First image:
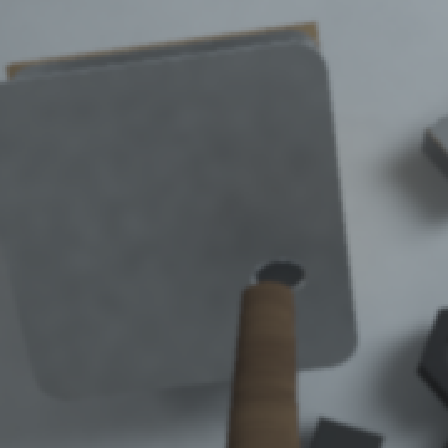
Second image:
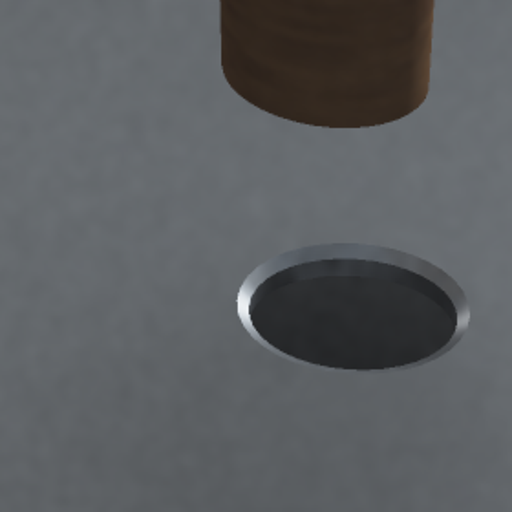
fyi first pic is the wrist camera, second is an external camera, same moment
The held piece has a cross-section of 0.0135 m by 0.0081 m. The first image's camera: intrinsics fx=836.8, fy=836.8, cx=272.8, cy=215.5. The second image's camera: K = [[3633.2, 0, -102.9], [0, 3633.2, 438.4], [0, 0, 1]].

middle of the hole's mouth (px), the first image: (279,277)
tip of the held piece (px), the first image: (267,295)
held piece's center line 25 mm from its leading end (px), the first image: (266,341)
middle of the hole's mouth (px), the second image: (353,307)
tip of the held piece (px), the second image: (324,76)
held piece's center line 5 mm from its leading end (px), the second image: (325,32)
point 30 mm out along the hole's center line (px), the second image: (371,54)
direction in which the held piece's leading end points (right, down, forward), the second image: [0.09, 0.47, 0.88]
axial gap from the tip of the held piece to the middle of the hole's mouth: 2.17 cm
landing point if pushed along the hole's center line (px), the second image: (315,256)
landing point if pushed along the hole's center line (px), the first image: (267,265)
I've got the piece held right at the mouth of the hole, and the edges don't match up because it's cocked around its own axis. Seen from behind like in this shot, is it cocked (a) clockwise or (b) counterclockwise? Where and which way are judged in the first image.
a
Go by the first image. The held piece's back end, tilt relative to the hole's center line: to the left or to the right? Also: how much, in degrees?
1° left
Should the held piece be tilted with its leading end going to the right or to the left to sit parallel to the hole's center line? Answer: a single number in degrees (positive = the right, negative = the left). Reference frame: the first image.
-1
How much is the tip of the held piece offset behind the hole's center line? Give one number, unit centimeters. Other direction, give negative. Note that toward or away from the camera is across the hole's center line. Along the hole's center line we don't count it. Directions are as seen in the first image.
-0.36
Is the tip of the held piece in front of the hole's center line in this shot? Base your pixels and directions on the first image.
yes
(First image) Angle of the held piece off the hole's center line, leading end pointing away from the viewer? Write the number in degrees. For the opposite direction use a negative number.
-2
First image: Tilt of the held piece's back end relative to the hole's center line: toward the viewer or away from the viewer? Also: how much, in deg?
2° away
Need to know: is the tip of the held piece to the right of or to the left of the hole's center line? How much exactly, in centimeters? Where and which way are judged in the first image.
0.33 cm left
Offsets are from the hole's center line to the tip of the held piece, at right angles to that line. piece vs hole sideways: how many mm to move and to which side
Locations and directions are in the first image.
3.3 mm, right
